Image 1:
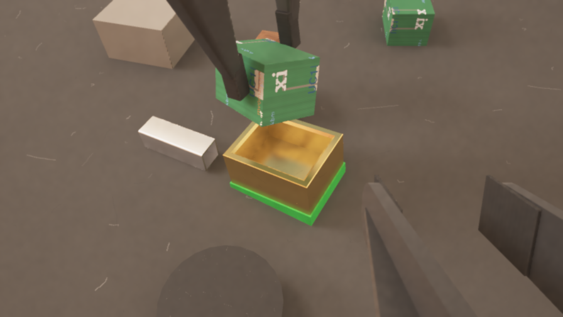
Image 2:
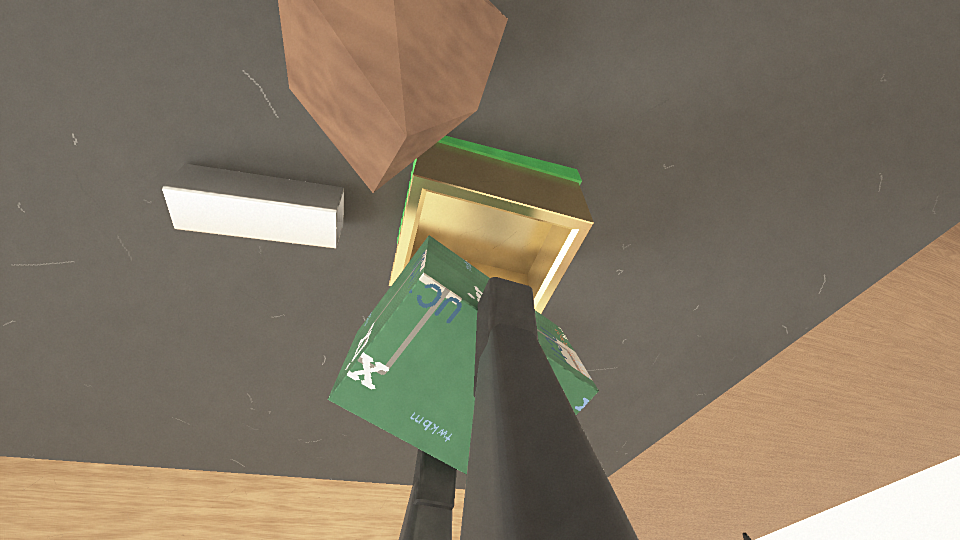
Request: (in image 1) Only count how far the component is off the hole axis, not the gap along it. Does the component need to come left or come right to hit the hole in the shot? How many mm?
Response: Right, 8.3 mm
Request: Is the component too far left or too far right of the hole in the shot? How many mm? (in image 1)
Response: Left, 8.3 mm
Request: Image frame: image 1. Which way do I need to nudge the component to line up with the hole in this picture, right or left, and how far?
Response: Right, 8.3 mm
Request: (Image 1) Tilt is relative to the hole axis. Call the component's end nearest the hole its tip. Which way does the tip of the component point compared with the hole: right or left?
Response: Left
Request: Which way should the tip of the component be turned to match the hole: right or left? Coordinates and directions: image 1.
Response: Right
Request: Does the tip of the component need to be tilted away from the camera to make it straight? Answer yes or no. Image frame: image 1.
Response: yes
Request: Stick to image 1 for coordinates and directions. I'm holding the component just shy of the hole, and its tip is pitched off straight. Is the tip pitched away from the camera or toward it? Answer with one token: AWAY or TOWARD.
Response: TOWARD
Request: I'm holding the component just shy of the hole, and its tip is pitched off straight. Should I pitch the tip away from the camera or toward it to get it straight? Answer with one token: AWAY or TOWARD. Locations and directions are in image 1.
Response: AWAY
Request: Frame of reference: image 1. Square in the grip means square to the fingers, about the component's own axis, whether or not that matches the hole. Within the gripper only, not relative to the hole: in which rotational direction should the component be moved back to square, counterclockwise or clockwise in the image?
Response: Counterclockwise
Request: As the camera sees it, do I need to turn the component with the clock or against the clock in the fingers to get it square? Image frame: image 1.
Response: against
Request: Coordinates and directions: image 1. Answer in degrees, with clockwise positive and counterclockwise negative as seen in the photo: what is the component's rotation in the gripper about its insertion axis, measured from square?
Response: +20°
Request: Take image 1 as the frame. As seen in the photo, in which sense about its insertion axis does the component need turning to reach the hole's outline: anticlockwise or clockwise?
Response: anticlockwise
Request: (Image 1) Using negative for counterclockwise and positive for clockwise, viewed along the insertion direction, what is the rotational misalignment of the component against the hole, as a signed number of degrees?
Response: +22°
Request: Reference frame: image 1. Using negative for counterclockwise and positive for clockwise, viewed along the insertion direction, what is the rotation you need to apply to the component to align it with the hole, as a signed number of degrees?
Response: -22°
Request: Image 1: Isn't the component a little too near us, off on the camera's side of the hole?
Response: No
